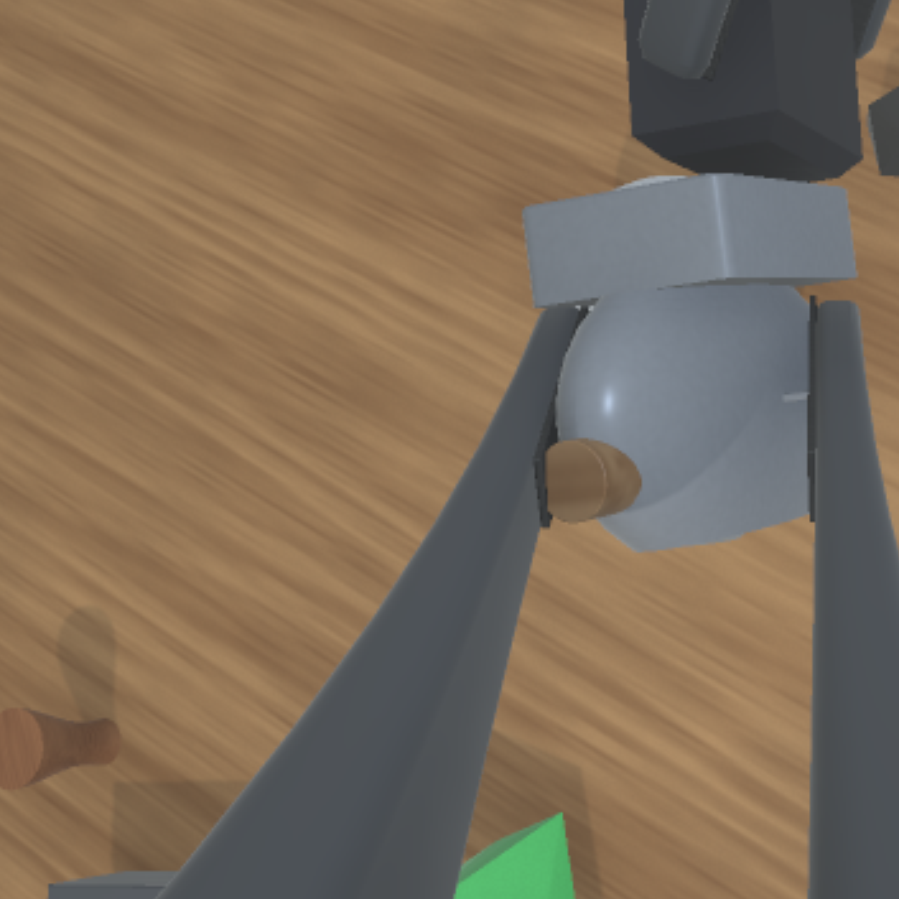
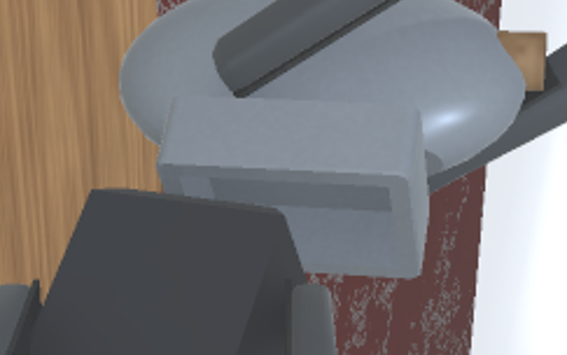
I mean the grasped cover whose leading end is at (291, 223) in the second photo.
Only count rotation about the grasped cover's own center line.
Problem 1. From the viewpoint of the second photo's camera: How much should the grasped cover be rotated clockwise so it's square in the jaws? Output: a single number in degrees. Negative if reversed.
-24
